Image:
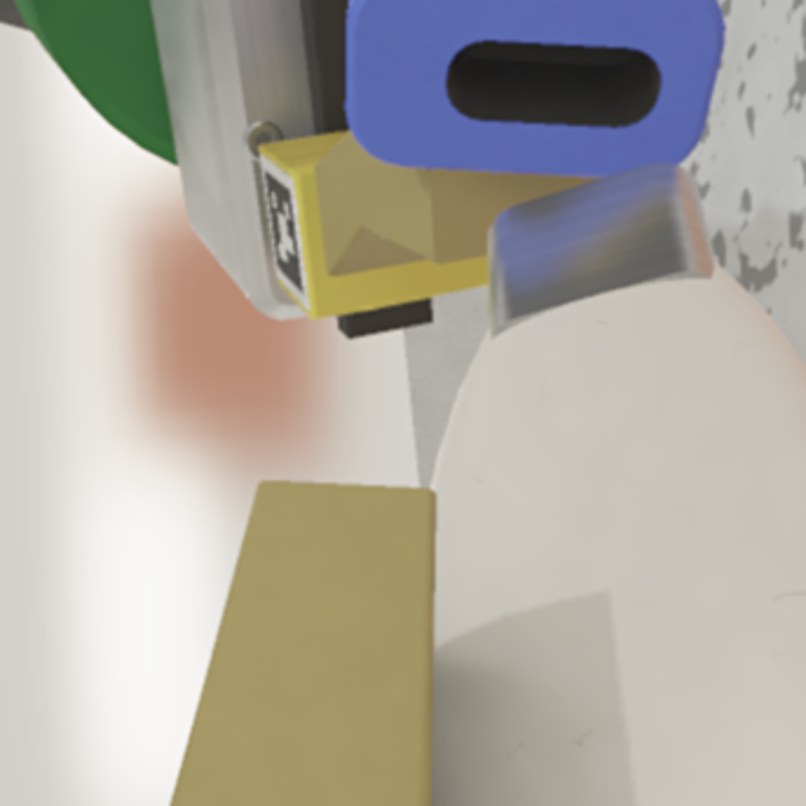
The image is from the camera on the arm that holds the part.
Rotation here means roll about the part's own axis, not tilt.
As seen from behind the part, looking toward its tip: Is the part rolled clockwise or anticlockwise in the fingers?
anticlockwise
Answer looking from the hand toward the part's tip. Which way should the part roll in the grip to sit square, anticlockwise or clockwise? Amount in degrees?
23.7 degrees clockwise
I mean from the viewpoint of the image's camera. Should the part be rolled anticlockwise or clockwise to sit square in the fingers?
clockwise
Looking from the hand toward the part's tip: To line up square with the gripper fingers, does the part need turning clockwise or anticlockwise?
clockwise
